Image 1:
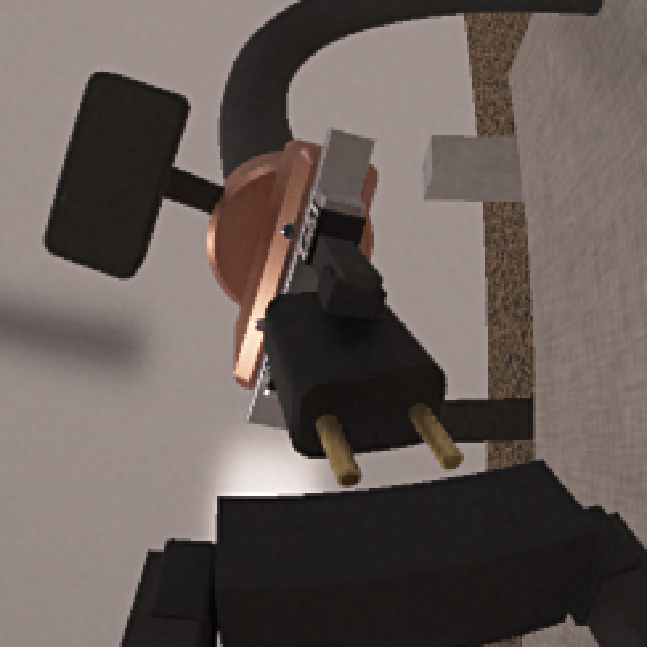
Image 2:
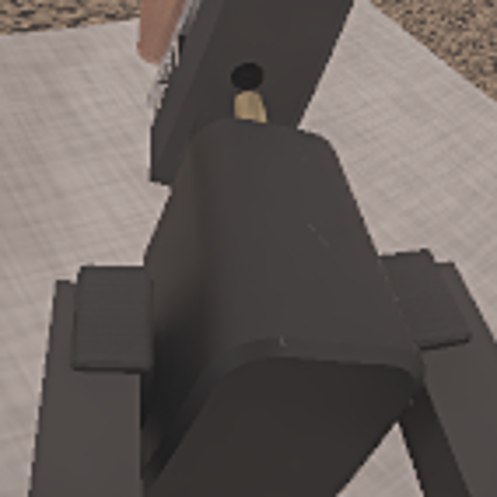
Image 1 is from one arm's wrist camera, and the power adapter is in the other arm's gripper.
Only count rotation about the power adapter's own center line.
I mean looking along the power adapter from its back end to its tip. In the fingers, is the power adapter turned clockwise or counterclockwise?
Clockwise
